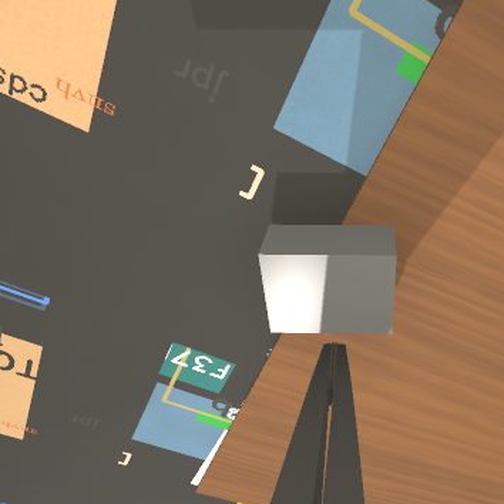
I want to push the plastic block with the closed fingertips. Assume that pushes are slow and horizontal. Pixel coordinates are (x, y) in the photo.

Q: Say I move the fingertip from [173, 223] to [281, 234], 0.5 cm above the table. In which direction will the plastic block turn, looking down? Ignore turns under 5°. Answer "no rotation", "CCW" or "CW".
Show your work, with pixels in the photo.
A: In the photo, it goes mostly right.
The center of mass is at [331, 279]. Projected to the push's height, it's at [332, 273].
The push's line passes above the center of mass.
Pushing right, above the center of mass, turns it clockwise.
Answer: CW
